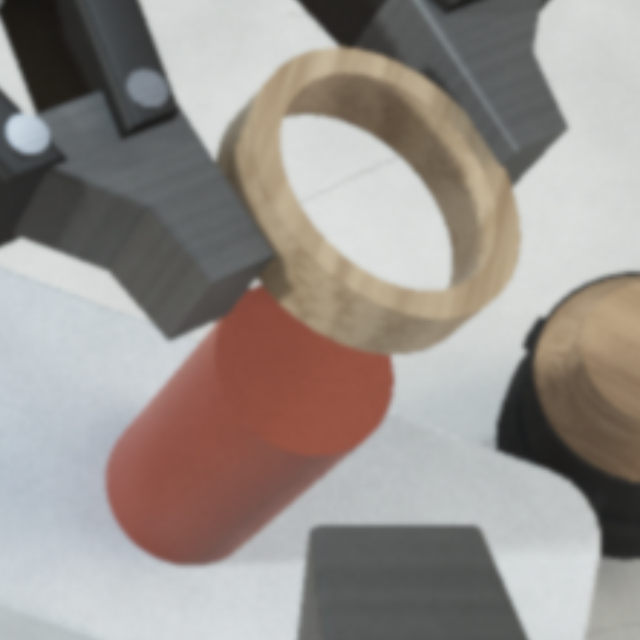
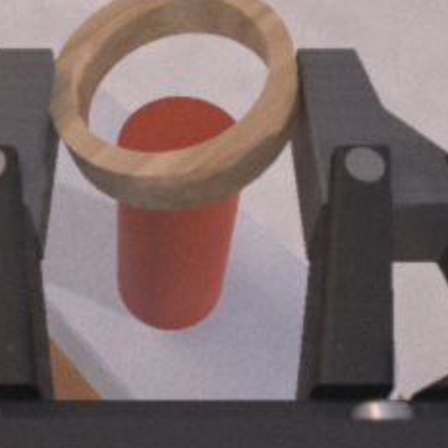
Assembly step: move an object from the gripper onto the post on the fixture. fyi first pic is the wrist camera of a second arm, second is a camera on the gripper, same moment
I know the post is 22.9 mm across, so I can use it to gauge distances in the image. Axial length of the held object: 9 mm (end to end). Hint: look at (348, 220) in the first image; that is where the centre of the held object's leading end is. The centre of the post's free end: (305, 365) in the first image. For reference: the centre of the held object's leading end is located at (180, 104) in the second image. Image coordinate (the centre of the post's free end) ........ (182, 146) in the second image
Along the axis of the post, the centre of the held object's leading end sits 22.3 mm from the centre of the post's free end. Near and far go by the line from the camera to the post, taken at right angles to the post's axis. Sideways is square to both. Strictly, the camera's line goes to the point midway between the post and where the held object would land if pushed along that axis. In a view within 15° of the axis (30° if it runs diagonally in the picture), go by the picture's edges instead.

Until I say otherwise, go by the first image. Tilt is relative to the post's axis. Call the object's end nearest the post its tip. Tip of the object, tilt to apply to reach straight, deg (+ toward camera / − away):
-14°

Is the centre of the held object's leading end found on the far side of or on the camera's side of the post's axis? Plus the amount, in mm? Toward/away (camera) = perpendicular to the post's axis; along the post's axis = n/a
4 mm to the far side

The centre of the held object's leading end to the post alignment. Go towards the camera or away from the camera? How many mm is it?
4 mm towards

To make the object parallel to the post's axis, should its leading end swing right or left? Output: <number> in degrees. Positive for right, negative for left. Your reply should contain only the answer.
+3
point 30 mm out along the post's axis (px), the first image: (405, 265)
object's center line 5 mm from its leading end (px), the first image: (372, 196)
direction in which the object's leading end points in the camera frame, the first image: [-0.44, 0.46, 0.77]
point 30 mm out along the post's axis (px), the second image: (193, 23)
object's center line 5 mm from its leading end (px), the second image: (173, 82)
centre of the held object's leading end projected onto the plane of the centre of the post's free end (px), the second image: (173, 190)
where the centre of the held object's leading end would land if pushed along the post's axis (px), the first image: (278, 297)

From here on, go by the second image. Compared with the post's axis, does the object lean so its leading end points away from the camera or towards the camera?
away

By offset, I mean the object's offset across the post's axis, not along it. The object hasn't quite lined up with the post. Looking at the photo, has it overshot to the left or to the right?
It has overshot to the left.

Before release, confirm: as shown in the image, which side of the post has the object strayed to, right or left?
Left
